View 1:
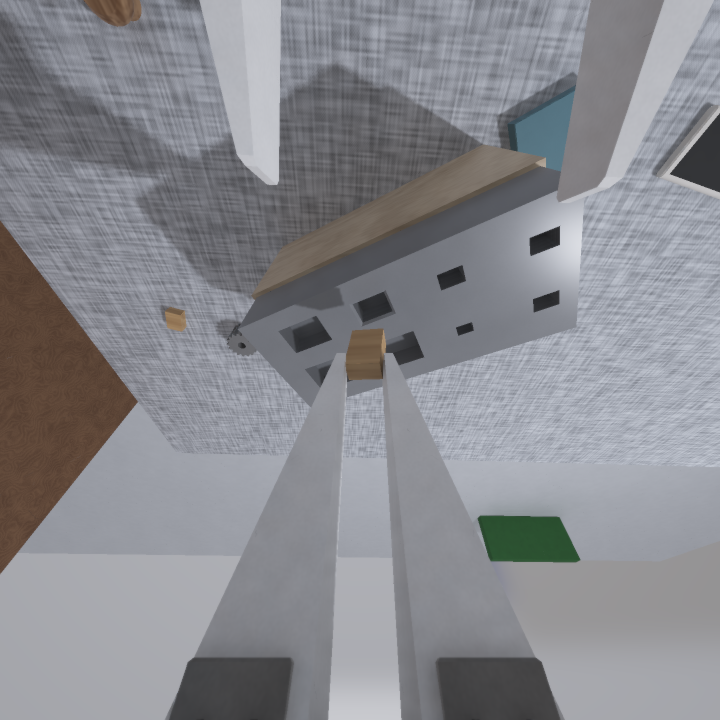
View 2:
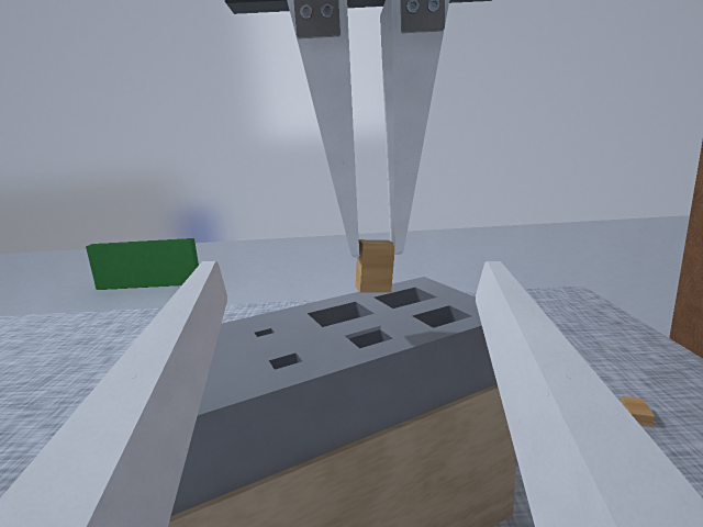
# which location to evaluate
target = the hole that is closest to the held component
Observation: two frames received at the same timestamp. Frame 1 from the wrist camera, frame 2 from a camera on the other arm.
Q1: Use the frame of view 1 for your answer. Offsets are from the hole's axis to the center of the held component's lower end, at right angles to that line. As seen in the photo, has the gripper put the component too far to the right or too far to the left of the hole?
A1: It has put it too far to the left.
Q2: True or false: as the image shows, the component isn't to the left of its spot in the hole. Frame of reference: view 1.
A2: False
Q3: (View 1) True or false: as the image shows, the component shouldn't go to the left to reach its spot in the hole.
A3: True
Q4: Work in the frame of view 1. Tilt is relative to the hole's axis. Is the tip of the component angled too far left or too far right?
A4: Too far right
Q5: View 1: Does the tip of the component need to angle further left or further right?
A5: Further left
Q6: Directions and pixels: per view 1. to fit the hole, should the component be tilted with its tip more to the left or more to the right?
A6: left
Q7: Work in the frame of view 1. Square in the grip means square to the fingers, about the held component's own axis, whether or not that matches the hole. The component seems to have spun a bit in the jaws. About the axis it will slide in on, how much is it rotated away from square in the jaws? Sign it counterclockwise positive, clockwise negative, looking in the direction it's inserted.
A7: 10°
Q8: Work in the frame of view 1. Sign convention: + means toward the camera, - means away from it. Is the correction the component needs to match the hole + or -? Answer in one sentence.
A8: The correction is +.
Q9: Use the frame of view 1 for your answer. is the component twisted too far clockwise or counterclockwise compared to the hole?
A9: clockwise
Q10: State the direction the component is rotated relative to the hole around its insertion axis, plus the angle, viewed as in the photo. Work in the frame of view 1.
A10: clockwise, 15°
